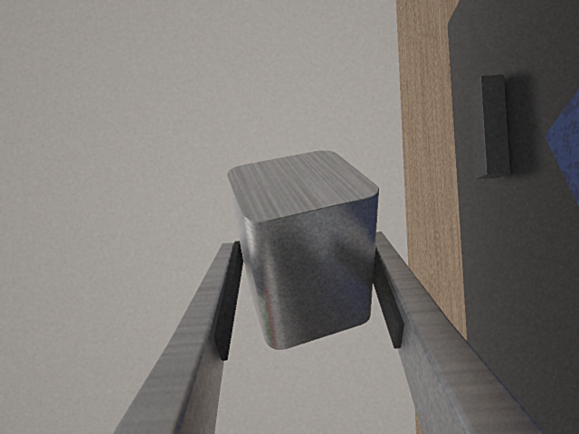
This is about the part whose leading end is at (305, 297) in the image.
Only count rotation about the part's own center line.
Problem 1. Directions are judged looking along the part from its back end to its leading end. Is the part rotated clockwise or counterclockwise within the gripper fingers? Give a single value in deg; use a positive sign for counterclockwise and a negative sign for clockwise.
16
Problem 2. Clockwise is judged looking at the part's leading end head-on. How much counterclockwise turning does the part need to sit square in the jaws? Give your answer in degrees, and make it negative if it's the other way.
16
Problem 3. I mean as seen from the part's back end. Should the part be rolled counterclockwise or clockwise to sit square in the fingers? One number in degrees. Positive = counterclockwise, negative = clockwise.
-16
